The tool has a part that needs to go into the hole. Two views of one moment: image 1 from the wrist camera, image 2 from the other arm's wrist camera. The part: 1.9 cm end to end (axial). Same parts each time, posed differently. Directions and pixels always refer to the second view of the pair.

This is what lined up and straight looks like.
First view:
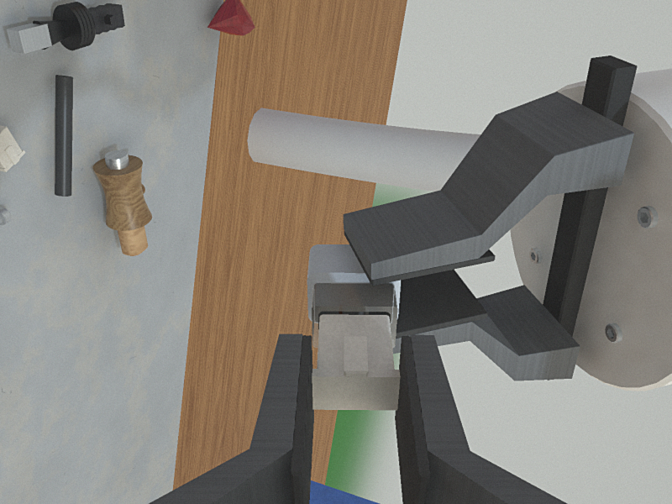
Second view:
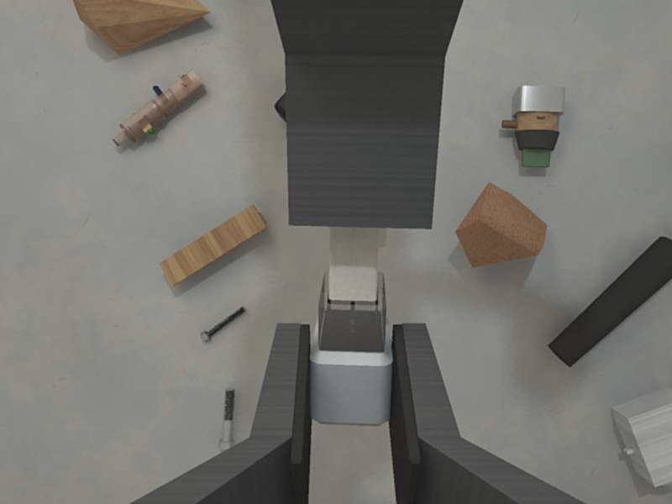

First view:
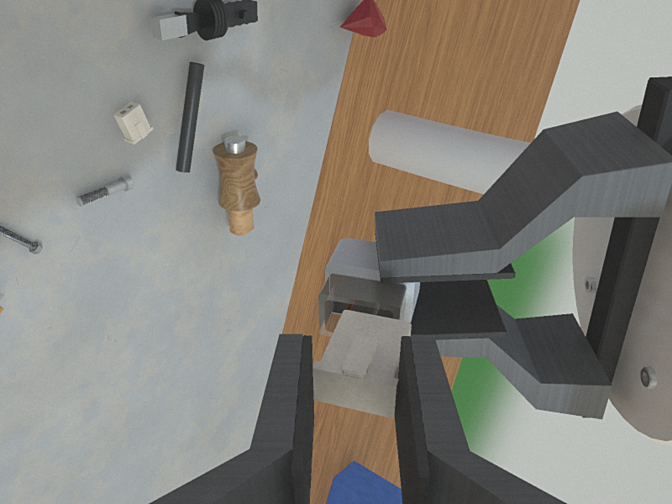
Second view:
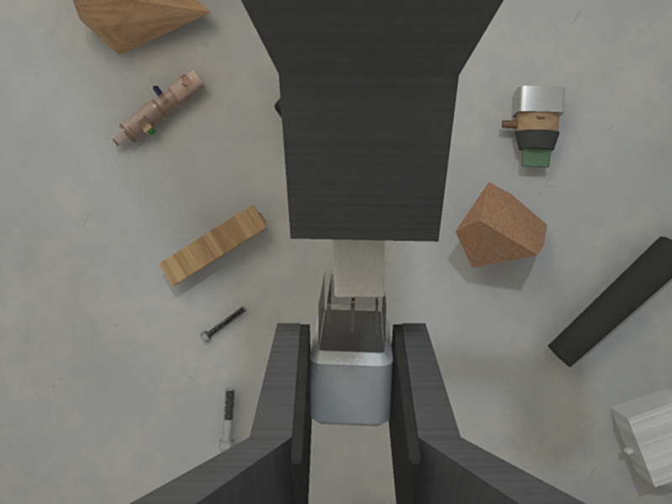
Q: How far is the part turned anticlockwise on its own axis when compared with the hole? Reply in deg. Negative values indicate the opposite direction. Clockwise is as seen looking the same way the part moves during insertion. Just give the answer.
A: 0

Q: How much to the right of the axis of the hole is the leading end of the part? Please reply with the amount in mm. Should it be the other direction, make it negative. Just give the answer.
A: 1.2

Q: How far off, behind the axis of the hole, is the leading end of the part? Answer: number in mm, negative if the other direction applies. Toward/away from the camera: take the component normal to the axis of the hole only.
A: -4.8

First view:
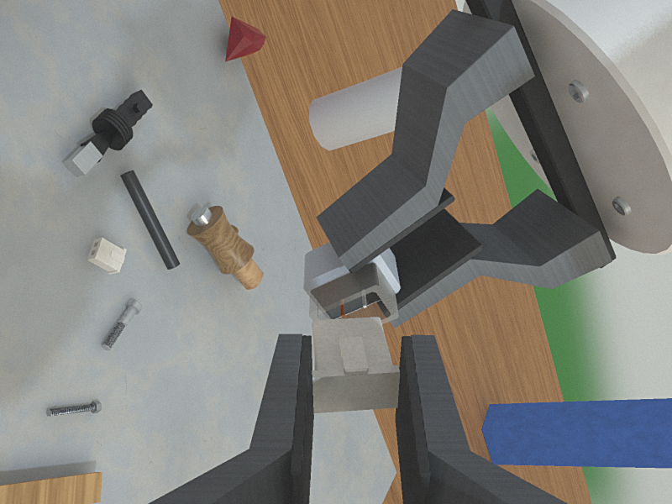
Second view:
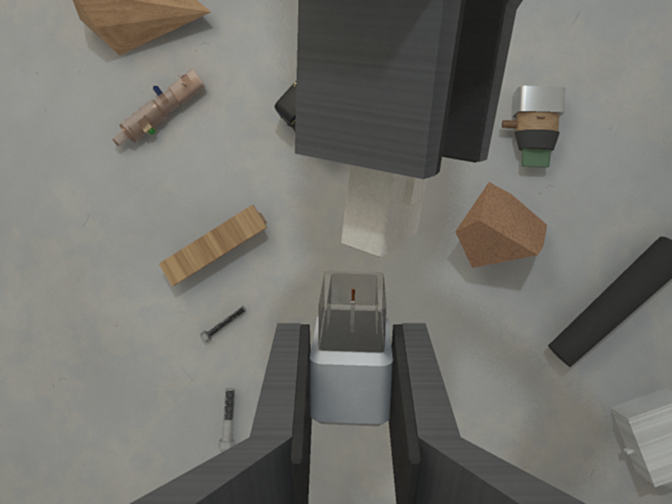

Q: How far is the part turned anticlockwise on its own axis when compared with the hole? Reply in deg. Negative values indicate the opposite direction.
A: -29

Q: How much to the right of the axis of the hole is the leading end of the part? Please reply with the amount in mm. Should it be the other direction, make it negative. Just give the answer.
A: 4.7

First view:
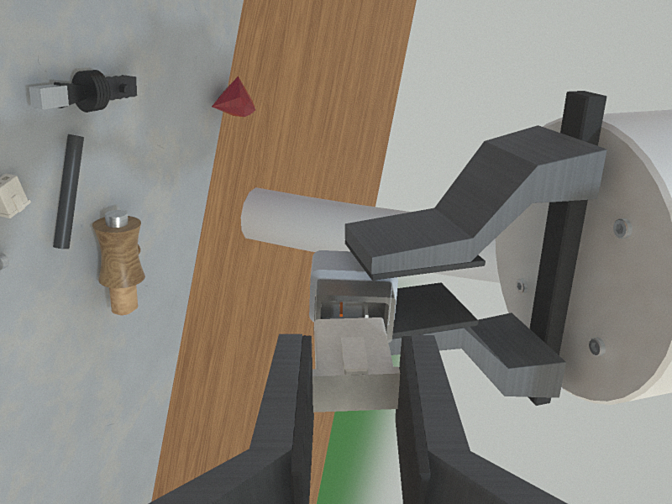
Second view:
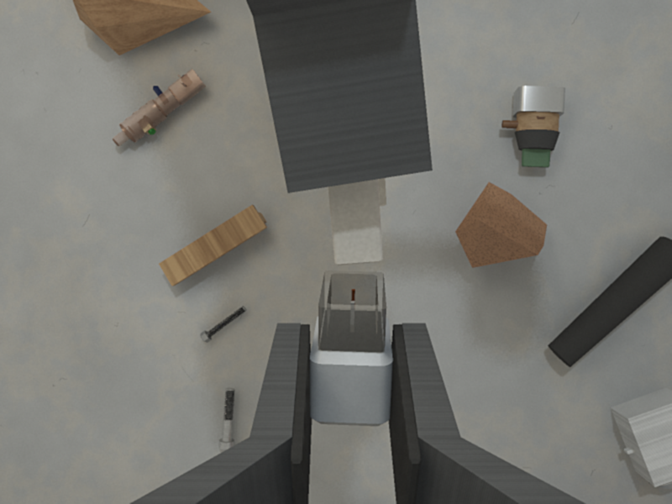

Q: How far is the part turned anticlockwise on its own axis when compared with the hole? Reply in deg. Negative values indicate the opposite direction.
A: 3

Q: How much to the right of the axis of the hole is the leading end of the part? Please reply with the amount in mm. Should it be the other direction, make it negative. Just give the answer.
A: 0.6

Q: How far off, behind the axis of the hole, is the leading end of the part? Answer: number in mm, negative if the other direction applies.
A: 1.4

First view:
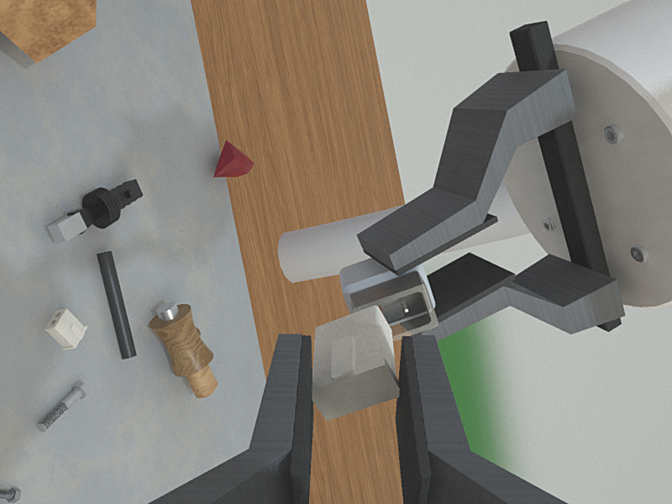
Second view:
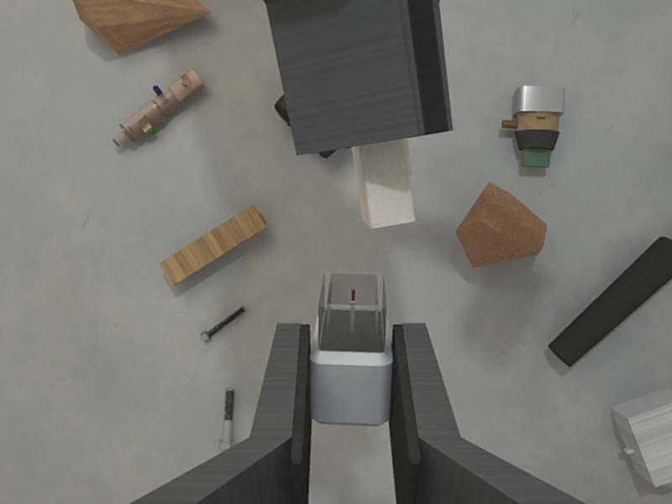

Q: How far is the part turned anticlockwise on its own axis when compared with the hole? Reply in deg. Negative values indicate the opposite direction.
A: 7

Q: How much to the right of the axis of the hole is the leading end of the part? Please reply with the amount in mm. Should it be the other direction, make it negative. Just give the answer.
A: 6.3

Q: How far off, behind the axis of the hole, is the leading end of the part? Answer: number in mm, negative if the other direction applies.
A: 9.7

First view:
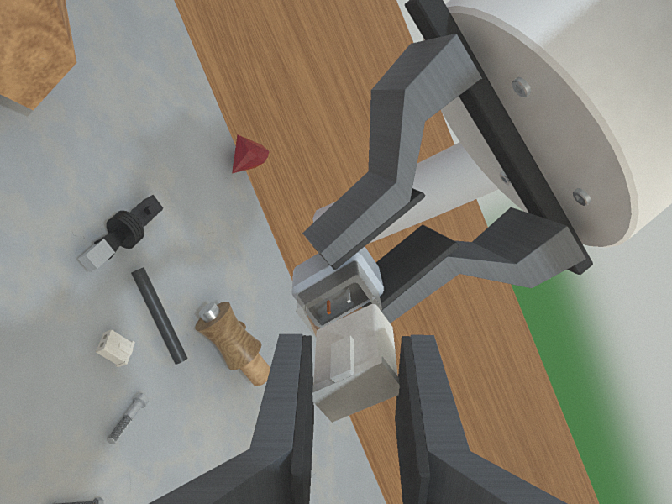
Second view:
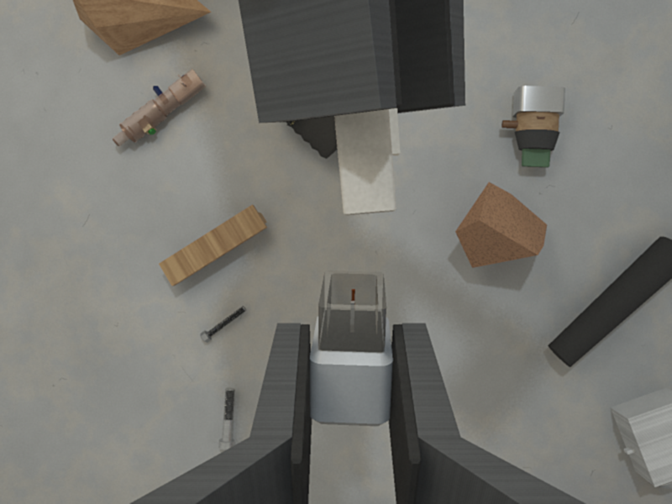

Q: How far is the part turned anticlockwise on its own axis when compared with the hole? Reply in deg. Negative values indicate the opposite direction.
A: -1

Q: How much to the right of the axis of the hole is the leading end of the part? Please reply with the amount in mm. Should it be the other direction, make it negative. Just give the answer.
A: 2.6

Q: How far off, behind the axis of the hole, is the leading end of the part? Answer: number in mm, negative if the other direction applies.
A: -4.9
